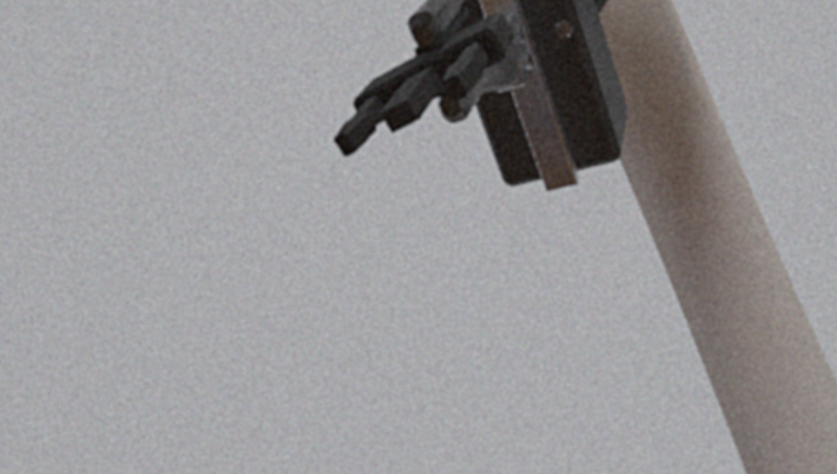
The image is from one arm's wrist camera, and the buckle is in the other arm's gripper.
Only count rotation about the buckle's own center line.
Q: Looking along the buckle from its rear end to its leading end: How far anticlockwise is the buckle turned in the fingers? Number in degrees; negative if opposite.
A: -11
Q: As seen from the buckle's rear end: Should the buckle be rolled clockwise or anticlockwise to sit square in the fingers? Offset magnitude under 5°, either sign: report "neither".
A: anticlockwise
